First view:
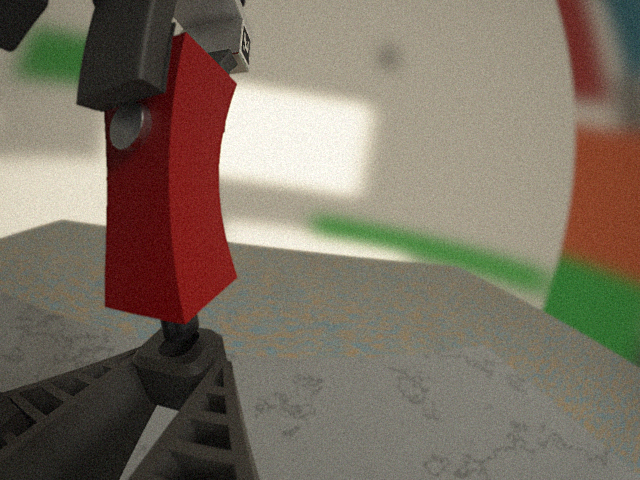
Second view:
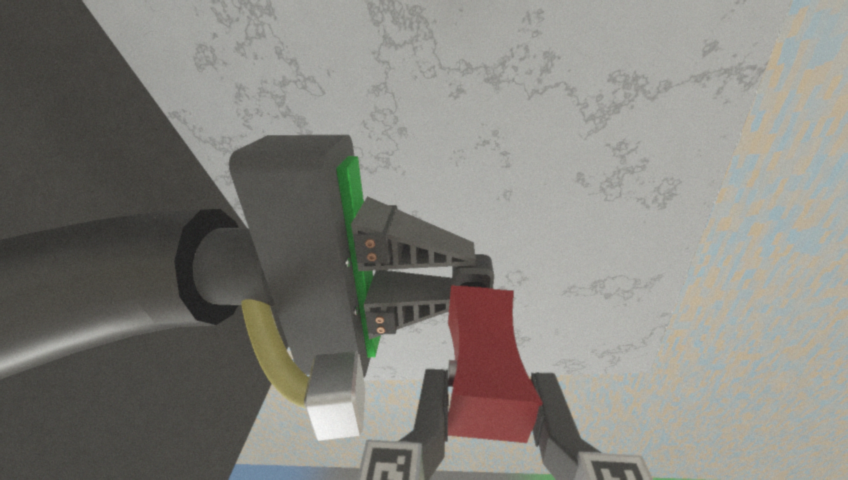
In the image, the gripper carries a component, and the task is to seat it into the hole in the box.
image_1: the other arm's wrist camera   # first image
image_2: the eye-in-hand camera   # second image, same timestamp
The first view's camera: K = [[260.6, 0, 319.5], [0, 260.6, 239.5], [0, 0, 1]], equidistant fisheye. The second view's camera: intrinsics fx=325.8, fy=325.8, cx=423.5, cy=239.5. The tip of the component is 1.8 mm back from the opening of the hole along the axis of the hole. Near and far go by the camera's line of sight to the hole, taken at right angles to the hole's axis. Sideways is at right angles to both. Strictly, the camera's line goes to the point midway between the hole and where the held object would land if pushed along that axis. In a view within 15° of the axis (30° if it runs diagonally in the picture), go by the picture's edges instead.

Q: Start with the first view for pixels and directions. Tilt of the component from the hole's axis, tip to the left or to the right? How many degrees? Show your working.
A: Tip at (182,332)
50 mm back along its center line: (166,143)
If it were straight, that would be at (164,143)
The difference has a component of 2.1 px to the right
At about 3.84 px/mm, that's 2.1 / 3.84 = 0.5 mm
Its back end leans asin(0.5 / 50) = 1° that way, so its tip points to the left
Answer: 1 deg left
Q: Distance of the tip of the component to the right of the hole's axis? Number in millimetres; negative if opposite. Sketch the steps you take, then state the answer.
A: Tip at (182,332), hole at (179,341)
Gap along the axis ≈ 1.8 mm
Pushed straight in, it lands at (183,337)
Its miss has a component of 5.6 px to the right
Scale that way ≈ 3.4 px/mm
Offset = 5.6 / 3.4 = 1.6 mm
Answer: 1.6
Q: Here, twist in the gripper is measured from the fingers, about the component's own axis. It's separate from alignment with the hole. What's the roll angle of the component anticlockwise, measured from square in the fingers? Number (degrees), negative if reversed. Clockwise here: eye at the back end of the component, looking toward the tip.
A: -6
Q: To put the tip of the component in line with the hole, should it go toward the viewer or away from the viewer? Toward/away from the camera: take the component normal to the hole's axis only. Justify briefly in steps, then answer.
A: The first view: tip at (182,332), hole at (179,341)
The second view: tip at (477,291), hole at (473,289)
Let g be the gap along the axis, d the offset away from the first view's camera, and s the offset to the right in the first view
s ≈ 1.6 mm
In the first view it looks 2.5 mm out along the axis: 0.86 g + 0.5 d - 0.01 s = 2.5
In the second view it looks 2.4 mm across the axis (right is positive): 0.88 d + 0.48 s = 2.4
Solving: g = 1.8 mm, d = 1.9 mm
Answer: Toward
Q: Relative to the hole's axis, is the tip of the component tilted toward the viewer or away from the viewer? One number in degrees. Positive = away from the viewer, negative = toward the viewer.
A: 0
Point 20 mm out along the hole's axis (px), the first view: (165,272)
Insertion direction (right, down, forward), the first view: [0.00, 0.98, 0.19]
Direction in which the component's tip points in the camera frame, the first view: [-0.01, 0.98, 0.18]
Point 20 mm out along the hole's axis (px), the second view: (474,315)
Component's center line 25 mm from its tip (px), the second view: (481,326)
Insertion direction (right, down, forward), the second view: [0.09, -0.51, 0.86]
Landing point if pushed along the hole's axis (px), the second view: (477,289)
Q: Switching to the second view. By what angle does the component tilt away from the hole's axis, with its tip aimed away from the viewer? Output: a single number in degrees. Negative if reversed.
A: 0
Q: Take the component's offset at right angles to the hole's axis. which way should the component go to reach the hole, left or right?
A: left
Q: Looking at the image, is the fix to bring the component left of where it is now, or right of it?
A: The fix is to bring it left.
